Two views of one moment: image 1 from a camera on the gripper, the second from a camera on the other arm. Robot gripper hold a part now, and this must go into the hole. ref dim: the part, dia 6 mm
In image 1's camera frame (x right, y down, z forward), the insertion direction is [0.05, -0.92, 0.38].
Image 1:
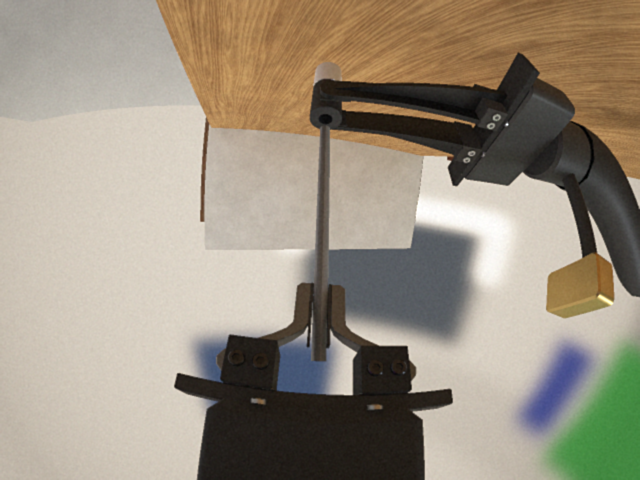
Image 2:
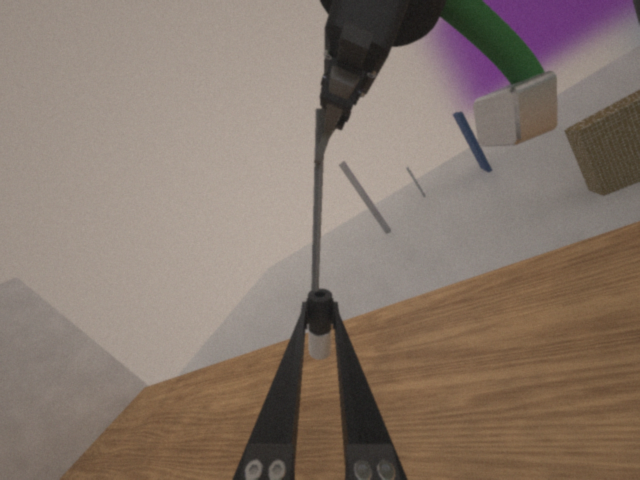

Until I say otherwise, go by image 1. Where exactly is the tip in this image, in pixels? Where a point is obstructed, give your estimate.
[325, 129]

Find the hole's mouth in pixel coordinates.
[325, 119]

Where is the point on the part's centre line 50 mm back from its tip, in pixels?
[323, 198]

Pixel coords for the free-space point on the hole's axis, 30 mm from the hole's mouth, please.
[323, 156]

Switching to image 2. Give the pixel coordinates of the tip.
[314, 289]

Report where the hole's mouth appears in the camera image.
[319, 294]

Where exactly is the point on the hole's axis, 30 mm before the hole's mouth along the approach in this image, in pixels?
[319, 258]

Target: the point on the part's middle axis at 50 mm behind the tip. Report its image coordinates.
[316, 227]

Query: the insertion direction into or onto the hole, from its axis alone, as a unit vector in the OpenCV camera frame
[0.00, 0.95, 0.31]

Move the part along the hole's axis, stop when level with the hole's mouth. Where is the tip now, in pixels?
[315, 294]

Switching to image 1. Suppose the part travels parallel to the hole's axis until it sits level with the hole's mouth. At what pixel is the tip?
[325, 123]

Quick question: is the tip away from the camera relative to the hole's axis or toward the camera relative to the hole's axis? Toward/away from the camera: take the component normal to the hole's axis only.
Away

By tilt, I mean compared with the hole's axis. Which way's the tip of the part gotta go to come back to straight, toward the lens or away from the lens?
Toward

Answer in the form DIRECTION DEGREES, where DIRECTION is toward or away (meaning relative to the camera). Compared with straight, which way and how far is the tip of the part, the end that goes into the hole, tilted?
away 2

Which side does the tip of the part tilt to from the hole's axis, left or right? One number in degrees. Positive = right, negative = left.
-1

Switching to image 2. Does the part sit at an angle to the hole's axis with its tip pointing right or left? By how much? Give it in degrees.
Left, 2°
